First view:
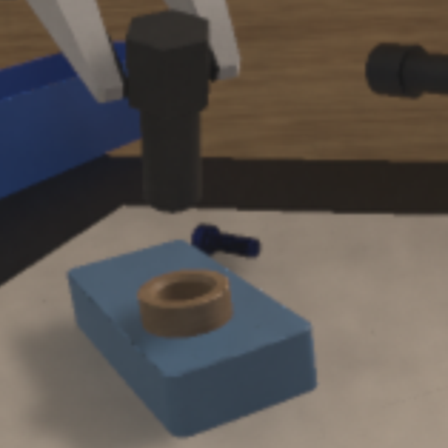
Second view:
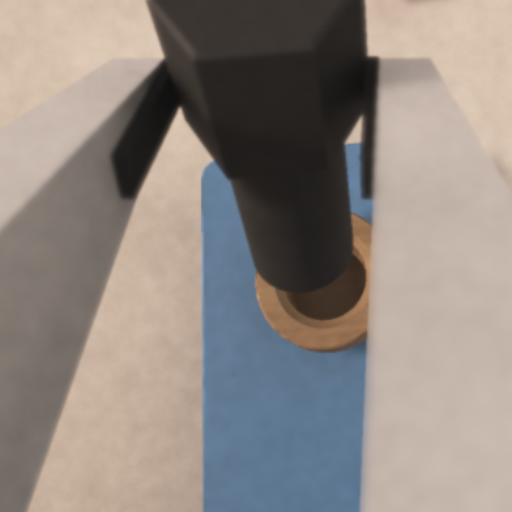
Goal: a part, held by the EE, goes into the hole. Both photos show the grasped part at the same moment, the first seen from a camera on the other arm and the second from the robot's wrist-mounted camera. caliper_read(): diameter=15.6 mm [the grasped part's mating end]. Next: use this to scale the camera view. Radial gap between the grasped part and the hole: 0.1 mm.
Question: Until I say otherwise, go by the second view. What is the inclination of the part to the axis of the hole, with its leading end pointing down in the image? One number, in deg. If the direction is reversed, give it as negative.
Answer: 20
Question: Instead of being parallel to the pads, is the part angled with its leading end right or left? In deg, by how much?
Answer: right, 1°
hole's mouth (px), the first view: [183, 287]
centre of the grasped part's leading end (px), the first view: [172, 198]
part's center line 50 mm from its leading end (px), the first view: [168, 32]
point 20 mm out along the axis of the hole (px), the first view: [173, 220]
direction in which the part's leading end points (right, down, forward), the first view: [-0.03, 0.85, 0.52]
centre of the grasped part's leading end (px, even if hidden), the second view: [303, 250]
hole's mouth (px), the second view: [324, 275]
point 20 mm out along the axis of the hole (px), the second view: [313, 255]
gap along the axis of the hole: 26.1 mm
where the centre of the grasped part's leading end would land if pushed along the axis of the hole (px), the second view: [319, 277]
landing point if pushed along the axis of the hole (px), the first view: [185, 285]
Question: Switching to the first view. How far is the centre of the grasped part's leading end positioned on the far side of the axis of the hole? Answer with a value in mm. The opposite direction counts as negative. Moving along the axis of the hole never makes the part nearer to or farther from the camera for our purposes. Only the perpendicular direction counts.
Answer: 0.5
